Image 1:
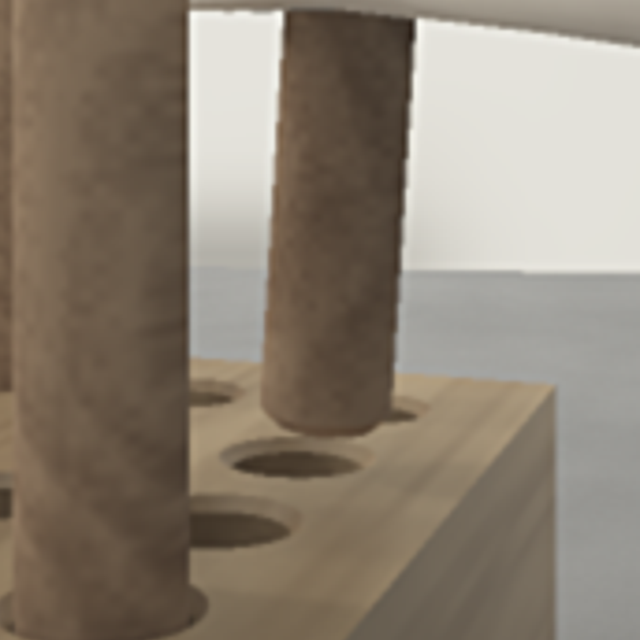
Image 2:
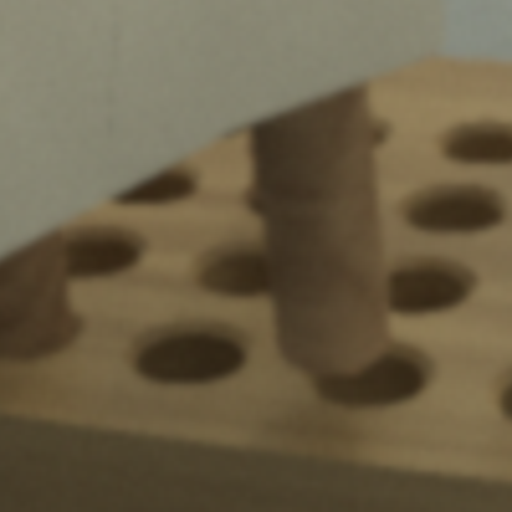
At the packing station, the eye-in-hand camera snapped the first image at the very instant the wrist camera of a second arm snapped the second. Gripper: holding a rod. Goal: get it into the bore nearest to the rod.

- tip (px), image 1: (324, 423)
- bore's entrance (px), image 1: (297, 456)
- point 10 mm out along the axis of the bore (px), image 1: (297, 299)
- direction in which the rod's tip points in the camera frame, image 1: [-0.06, 1.00, 0.06]
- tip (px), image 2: (335, 353)
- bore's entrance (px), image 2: (369, 372)
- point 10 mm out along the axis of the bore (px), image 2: (365, 251)
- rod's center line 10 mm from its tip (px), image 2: (323, 234)
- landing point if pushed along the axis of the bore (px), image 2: (336, 385)
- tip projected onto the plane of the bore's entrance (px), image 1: (324, 467)
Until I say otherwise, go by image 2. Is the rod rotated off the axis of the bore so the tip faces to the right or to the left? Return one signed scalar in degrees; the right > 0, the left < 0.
3
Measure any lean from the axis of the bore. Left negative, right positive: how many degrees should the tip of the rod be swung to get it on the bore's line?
-3°
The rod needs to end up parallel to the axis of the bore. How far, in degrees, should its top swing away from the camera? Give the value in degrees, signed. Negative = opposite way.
3
